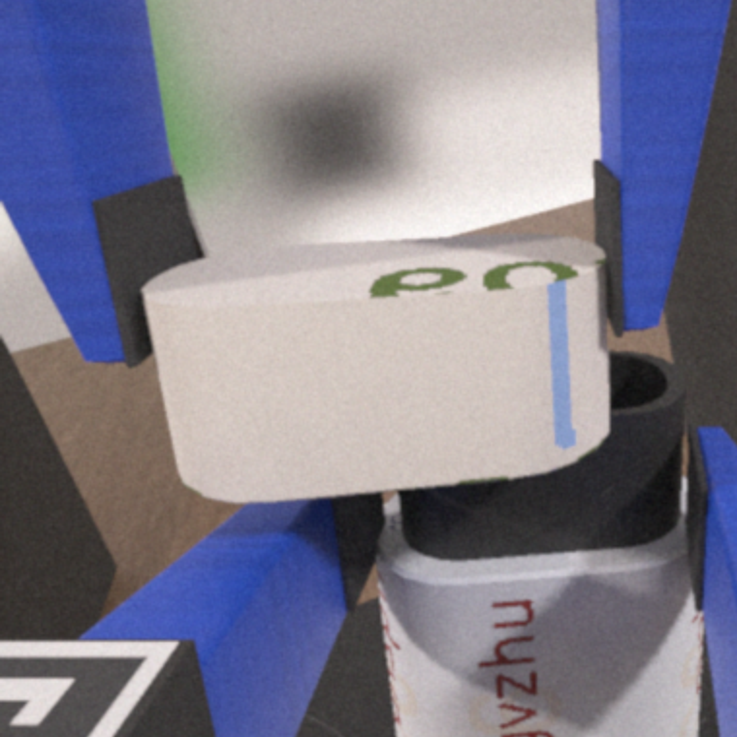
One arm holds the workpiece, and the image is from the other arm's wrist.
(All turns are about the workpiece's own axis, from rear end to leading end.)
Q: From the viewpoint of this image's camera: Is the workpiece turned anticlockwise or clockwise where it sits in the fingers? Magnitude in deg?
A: anticlockwise, 2 degrees
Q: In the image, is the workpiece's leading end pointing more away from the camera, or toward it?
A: away
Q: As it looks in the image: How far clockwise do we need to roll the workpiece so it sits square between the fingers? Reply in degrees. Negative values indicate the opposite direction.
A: 2
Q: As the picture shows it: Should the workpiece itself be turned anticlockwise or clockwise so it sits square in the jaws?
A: clockwise
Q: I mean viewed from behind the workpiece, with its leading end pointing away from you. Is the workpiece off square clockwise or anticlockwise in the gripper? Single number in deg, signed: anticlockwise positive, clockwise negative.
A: 2
